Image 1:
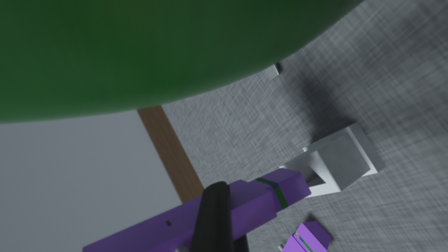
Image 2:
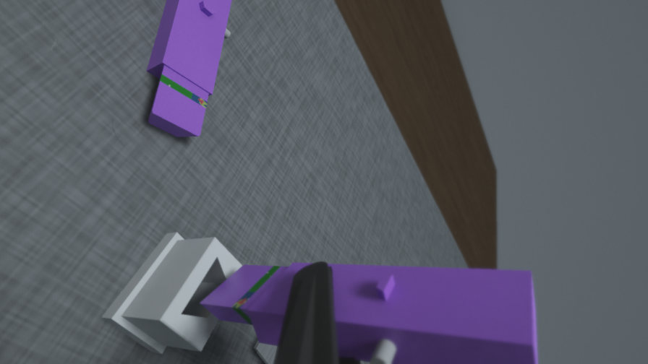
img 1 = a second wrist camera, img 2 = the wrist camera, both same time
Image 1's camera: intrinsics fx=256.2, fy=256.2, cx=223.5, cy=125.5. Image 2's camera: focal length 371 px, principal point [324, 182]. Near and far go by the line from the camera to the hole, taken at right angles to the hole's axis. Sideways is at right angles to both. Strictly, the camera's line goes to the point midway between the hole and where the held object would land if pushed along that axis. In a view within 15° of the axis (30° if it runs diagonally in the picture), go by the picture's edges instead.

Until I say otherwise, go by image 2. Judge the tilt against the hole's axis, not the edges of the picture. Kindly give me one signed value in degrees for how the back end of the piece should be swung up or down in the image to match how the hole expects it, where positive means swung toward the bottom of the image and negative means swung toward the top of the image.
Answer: -2°
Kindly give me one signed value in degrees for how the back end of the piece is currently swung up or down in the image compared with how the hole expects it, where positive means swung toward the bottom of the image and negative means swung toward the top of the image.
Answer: +2°
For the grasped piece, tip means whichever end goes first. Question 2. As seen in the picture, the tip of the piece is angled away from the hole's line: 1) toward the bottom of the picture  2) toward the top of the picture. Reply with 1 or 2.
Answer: 2
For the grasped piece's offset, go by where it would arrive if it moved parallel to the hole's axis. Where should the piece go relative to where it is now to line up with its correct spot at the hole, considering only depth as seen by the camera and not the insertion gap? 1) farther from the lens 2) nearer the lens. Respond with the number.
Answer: 2
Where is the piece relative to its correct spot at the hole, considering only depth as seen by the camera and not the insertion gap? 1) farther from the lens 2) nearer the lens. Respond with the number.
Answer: 1
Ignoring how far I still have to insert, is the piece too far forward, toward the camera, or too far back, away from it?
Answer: It's too far back.
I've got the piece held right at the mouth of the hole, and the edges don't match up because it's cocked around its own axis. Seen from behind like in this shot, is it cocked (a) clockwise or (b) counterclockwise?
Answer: a
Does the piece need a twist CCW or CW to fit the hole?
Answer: It needs a 22° twist CCW.
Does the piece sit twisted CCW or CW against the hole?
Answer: It sits twisted 22° CW.
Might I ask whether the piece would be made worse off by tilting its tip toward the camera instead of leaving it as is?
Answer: Yes
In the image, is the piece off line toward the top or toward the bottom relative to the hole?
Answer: Toward the bottom
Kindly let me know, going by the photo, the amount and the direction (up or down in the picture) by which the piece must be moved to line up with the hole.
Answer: Up, 0.6 mm
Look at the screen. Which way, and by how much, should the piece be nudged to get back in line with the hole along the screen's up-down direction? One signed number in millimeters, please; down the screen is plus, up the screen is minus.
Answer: -0.6 mm
